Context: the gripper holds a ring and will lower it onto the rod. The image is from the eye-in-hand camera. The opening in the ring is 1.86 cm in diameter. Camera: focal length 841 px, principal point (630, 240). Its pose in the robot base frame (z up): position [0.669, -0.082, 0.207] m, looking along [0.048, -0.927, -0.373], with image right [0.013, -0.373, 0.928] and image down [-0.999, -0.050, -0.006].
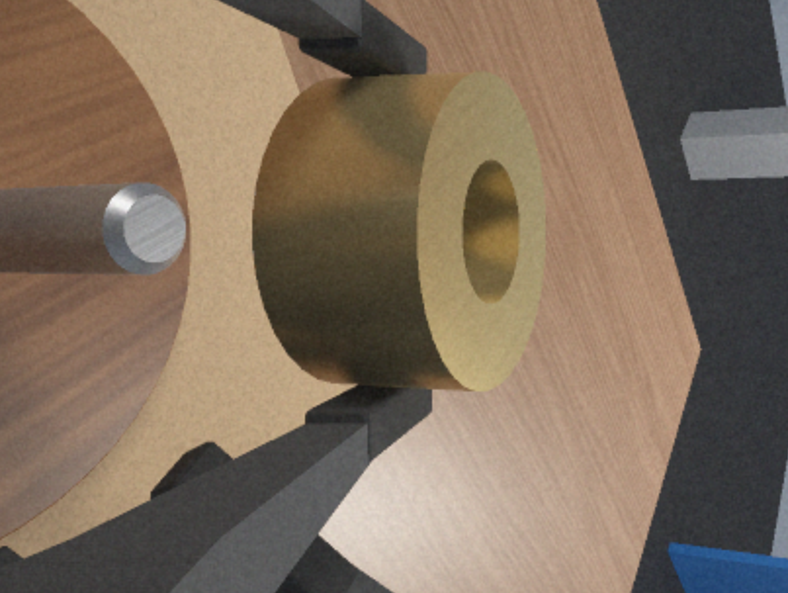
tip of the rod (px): (155, 228)
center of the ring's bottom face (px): (351, 230)
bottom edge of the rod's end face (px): (156, 262)
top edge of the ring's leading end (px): (351, 79)
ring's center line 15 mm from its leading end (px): (454, 231)
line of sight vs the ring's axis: 58°
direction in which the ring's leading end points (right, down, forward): [-0.97, -0.01, 0.24]
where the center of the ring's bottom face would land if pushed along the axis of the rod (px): (120, 233)
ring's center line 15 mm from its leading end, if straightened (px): (445, 229)
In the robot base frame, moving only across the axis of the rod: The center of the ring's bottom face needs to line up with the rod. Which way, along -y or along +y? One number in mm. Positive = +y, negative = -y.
-6
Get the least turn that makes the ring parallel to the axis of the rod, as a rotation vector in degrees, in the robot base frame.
[-8, 0, 0]
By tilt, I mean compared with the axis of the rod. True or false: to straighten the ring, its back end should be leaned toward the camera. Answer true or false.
true
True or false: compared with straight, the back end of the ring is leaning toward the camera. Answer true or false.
false
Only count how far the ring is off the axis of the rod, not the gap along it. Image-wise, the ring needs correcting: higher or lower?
Higher
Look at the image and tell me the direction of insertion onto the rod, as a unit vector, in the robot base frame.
[0.00, 0.00, -1.00]
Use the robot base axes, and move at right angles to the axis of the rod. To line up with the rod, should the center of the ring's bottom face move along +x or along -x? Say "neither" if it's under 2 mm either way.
neither
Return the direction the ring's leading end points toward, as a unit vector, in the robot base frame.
[0.01, 0.14, -0.99]
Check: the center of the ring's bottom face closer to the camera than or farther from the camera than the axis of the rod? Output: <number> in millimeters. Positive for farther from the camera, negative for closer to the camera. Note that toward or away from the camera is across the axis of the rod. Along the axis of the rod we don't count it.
-6
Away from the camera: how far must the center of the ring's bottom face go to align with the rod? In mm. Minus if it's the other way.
6
